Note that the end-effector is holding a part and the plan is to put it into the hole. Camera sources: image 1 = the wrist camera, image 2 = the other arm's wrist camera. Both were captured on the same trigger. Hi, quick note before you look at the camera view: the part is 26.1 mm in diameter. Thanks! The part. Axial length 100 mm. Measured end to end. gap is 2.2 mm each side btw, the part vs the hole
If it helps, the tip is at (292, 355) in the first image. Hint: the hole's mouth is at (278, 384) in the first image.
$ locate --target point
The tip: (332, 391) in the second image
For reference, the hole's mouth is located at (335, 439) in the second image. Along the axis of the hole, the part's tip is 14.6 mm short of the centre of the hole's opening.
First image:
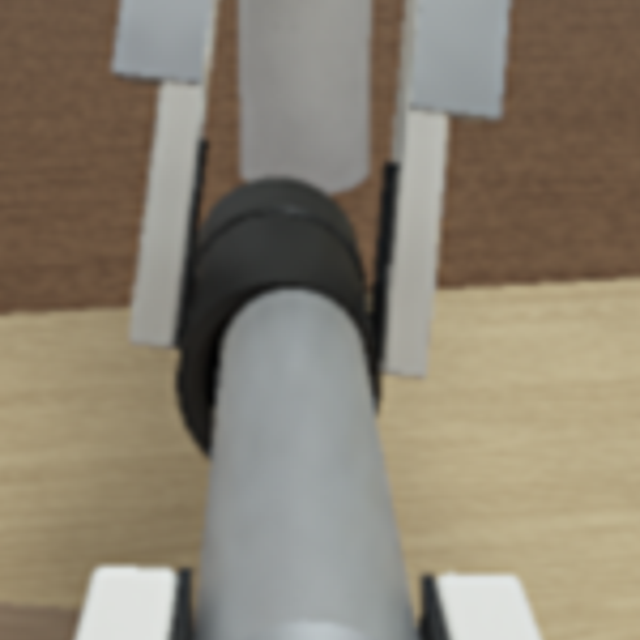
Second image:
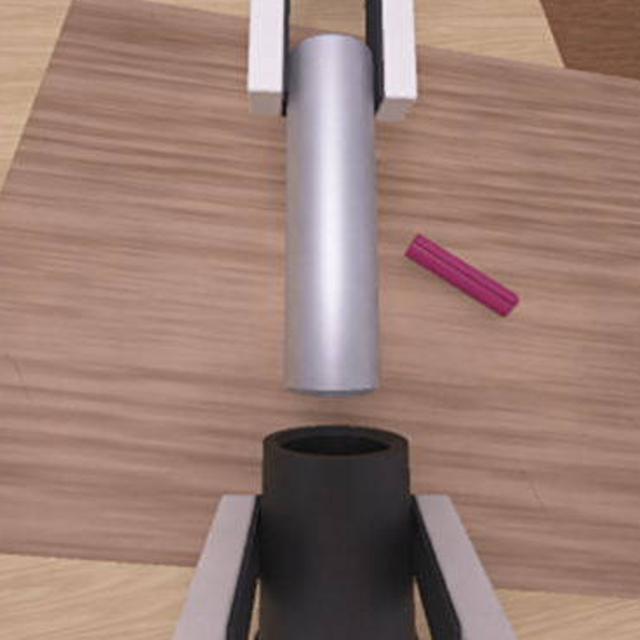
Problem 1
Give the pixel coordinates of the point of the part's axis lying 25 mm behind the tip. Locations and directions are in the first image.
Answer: (295, 417)
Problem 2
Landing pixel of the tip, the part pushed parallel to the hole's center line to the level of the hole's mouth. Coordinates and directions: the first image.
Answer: (291, 325)
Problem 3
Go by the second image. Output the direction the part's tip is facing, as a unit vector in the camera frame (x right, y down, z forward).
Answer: [0.00, 0.98, -0.21]
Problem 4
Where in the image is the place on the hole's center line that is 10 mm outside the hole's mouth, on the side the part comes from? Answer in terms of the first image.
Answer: (278, 407)
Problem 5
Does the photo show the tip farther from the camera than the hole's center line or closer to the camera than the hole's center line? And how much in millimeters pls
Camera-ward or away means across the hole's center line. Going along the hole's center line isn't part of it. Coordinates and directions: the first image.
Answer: 12 mm closer
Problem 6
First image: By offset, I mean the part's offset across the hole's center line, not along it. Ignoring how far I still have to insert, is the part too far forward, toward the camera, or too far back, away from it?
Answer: It's too far forward.
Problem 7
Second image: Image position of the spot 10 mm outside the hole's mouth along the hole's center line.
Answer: (335, 402)
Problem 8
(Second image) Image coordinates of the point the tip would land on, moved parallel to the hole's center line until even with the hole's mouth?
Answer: (332, 450)
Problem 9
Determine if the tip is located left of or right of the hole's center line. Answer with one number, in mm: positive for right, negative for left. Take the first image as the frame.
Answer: 3
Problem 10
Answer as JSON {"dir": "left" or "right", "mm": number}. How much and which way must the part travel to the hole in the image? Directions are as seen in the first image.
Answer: {"dir": "left", "mm": 3}
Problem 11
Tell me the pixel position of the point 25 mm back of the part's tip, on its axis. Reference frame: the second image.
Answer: (331, 296)
